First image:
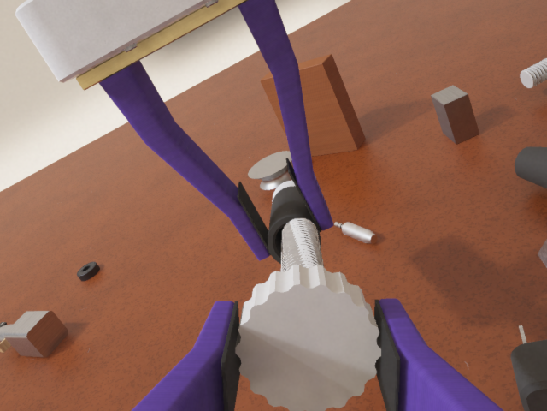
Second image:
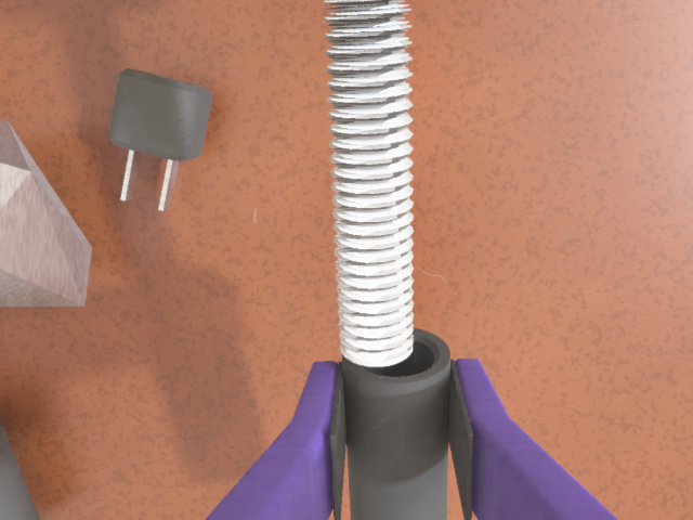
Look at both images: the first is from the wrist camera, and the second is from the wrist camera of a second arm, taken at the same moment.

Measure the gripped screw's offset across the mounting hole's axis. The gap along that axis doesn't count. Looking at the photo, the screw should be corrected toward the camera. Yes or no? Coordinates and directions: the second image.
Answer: No
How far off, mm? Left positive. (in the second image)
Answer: 4.1 mm
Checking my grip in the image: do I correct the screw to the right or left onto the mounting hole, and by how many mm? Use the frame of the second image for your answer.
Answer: Right, 4.1 mm
